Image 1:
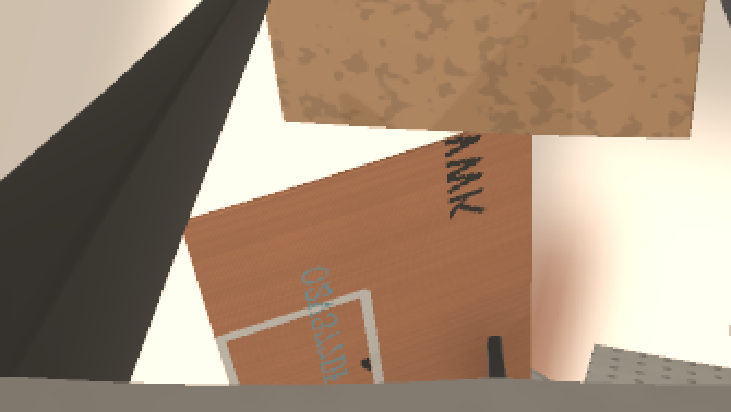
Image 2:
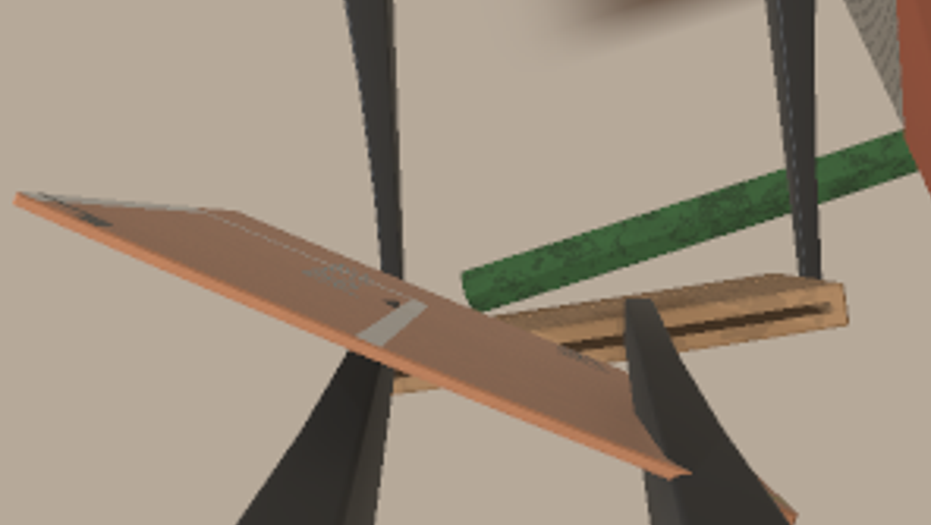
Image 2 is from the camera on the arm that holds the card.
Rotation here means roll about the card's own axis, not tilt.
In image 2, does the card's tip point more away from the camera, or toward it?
away
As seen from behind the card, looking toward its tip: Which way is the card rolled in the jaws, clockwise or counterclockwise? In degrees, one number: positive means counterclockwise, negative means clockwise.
-23
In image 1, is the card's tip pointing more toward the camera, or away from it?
toward
